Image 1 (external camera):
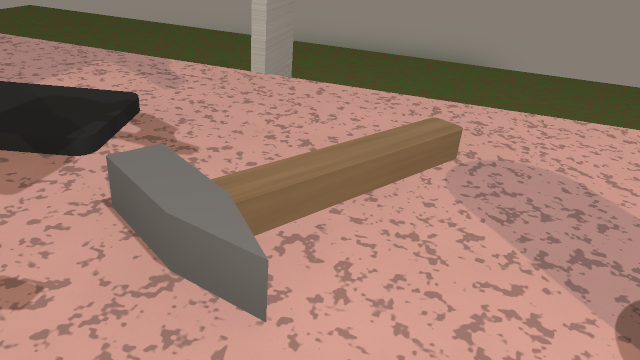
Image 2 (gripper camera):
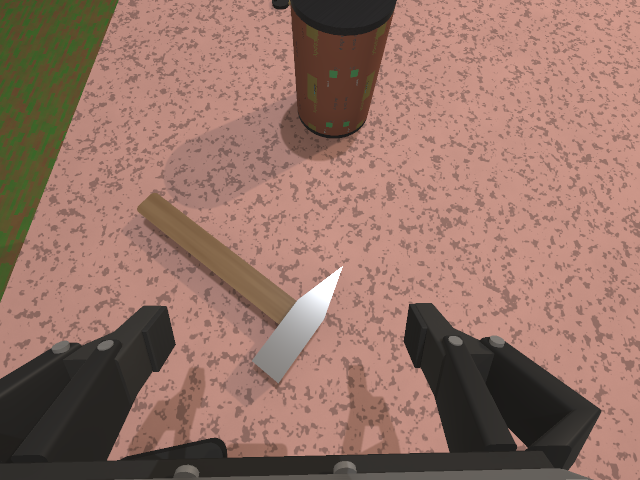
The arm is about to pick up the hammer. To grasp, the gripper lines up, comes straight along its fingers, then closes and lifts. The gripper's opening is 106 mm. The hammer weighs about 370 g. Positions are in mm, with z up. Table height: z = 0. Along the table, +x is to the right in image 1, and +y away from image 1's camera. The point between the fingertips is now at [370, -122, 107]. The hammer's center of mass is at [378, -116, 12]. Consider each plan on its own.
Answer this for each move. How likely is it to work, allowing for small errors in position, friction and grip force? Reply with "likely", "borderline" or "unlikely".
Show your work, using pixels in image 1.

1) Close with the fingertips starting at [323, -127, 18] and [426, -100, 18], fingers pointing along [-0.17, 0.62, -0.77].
Open fingertips: [40, 197] and [324, 182]
Their height above the table: 18 mm
Way in: clear.
The fingers overlap it by 17 mm from their tips.
They meet a corner or a slope.
That's too steep for friction to hold.
Answer: unlikely

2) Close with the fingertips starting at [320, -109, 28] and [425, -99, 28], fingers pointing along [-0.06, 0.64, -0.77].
Open fingertips: [51, 150] and [326, 159]
Their height above the table: 28 mm
Way in: clear.
The fingers overlap it by 4 mm from their tips.
They meet a corner or a slope.
That's too steep for friction to hold.
Answer: unlikely
